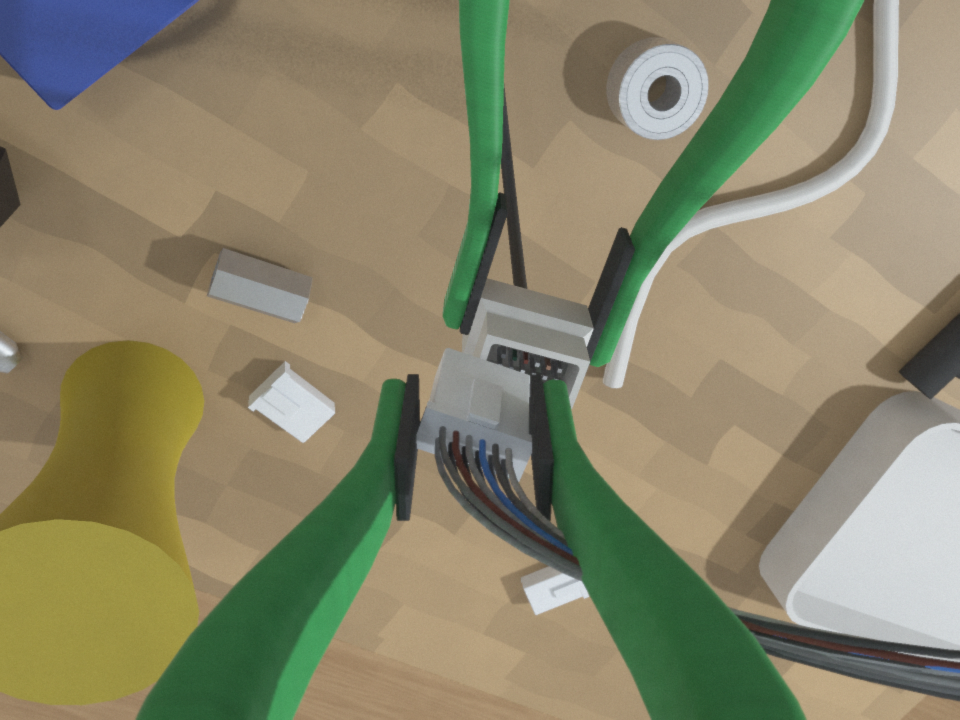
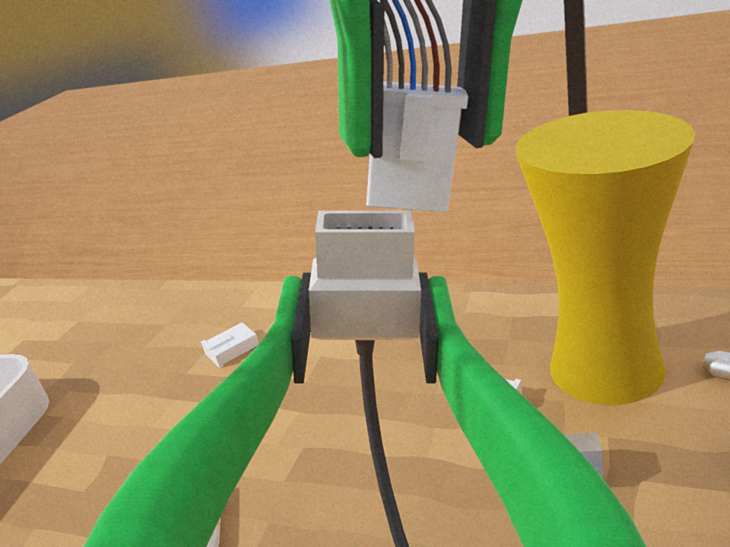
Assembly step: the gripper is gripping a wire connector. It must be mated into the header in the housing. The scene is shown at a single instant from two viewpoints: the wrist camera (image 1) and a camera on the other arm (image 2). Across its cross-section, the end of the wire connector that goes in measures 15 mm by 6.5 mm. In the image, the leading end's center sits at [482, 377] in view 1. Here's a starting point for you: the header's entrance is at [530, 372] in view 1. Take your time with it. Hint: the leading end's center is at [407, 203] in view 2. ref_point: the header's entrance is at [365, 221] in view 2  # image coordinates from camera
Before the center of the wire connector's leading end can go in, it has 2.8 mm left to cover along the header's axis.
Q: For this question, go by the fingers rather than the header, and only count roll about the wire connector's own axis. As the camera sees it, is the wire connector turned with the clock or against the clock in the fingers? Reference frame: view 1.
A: with
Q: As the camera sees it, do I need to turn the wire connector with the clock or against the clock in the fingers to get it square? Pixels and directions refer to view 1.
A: against
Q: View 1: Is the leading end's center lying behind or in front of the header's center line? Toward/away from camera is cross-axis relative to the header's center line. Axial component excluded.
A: In front
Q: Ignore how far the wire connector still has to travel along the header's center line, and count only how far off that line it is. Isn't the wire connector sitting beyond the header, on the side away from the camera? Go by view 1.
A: No
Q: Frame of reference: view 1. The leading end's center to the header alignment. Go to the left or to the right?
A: Right
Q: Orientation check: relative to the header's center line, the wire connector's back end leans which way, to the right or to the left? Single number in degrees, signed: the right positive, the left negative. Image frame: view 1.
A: -3.9
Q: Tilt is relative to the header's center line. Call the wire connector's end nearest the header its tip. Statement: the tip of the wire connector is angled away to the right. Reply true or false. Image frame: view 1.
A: true
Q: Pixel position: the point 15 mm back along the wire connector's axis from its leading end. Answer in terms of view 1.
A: [476, 423]
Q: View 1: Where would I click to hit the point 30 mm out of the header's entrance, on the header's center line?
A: [542, 470]
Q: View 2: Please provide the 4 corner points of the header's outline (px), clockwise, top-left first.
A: [324, 213], [405, 213], [407, 229], [322, 229]
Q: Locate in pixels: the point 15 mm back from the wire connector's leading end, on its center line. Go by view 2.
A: [414, 124]
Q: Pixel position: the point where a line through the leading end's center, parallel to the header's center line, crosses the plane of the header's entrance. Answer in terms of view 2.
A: [406, 217]
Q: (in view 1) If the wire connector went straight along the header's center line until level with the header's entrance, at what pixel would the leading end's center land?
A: [482, 369]
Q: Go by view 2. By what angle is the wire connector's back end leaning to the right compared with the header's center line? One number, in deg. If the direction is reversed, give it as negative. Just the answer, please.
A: 3.6
